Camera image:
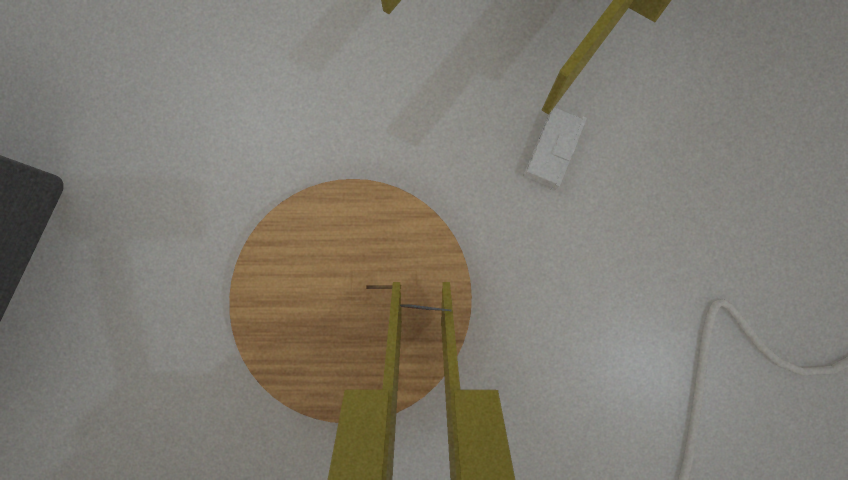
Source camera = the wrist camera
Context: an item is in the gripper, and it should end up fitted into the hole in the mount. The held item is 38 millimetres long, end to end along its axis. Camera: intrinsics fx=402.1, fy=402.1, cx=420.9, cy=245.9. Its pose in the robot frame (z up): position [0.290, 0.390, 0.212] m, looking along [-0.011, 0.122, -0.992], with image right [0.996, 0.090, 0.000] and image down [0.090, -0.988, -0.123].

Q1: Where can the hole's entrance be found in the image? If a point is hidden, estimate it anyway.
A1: [383, 287]
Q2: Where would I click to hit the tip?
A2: [407, 306]
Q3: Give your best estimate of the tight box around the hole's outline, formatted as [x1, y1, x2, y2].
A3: [366, 285, 401, 288]
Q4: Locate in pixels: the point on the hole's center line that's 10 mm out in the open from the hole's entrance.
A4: [381, 286]
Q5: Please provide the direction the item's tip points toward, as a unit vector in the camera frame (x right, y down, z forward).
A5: [-0.26, 0.13, 0.96]
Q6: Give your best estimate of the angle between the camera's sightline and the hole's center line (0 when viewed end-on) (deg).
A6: 5
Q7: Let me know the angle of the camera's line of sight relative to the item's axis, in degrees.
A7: 13
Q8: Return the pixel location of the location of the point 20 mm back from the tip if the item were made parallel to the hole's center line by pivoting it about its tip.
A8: [406, 308]
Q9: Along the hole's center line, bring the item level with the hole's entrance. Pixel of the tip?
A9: [408, 306]
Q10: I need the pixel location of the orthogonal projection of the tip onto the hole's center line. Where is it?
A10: [383, 287]
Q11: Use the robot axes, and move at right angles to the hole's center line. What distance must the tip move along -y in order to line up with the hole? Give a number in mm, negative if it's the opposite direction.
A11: -7.9
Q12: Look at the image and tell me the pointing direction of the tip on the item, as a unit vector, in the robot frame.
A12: [-0.26, -0.04, -0.96]
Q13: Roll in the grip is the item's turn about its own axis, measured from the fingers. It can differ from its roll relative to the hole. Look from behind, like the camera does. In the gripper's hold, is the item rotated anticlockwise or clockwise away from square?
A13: It's rotated clockwise by 7 degrees.
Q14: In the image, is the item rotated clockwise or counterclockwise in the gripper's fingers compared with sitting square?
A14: clockwise
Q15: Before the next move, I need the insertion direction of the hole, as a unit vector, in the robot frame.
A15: [0.00, 0.00, -1.00]
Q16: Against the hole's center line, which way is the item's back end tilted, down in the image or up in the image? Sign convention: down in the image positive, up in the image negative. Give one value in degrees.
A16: -1
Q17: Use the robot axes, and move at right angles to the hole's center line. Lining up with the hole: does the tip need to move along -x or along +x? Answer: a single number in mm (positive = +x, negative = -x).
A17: -12.1
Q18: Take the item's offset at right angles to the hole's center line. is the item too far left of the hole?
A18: no
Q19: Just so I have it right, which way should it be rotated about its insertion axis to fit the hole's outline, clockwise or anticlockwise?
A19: Anticlockwise
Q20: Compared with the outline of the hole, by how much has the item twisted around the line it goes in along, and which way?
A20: Clockwise, 7°.
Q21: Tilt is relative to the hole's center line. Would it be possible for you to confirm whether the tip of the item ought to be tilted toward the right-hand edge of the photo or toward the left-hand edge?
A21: It ought to be tilted toward the right-hand edge.
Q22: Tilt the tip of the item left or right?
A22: Right
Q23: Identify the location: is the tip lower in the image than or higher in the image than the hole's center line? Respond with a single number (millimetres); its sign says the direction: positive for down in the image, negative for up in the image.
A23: +9.0
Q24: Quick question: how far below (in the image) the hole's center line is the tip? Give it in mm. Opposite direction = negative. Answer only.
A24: +9.0
